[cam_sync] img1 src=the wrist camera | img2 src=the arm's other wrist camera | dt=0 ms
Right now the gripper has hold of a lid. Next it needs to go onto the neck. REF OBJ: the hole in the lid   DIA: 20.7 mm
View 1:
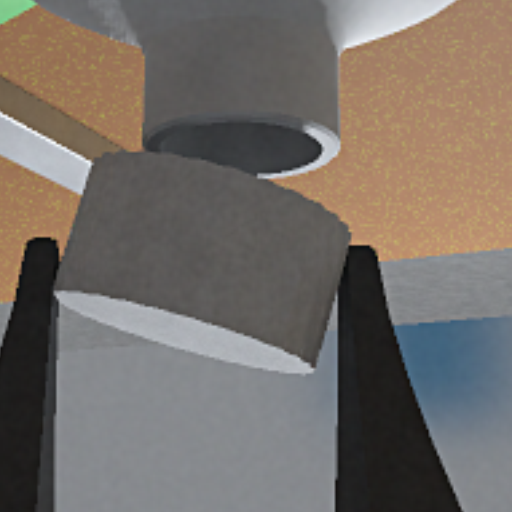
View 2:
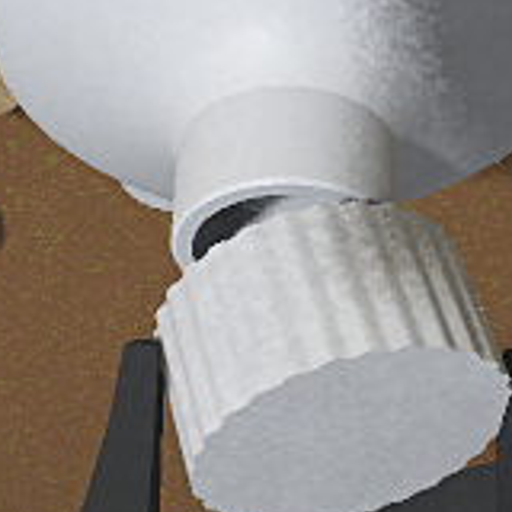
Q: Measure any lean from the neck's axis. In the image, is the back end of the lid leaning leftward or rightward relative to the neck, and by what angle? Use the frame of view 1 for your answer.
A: Leftward, 15°

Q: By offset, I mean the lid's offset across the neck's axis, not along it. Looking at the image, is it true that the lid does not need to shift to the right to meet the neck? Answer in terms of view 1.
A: No

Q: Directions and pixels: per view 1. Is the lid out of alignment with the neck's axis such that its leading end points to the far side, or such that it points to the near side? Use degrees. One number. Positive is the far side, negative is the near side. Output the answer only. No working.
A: -2

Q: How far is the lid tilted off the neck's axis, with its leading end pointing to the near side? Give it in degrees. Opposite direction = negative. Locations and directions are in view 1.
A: 2
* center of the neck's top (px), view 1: [241, 150]
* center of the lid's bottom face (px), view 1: [221, 202]
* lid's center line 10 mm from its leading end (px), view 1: [192, 298]
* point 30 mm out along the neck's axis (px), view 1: [237, 452]
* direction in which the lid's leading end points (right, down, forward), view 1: [0.28, -0.95, 0.13]
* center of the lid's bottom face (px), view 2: [309, 305]
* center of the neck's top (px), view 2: [286, 251]
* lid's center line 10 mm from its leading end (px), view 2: [341, 405]
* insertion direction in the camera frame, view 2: [0.00, -0.90, 0.45]
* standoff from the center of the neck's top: 5.5 mm
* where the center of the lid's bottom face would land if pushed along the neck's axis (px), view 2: [309, 251]
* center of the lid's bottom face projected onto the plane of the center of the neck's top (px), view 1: [221, 149]

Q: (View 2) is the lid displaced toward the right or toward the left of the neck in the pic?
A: toward the right

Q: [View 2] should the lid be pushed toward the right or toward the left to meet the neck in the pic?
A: toward the left
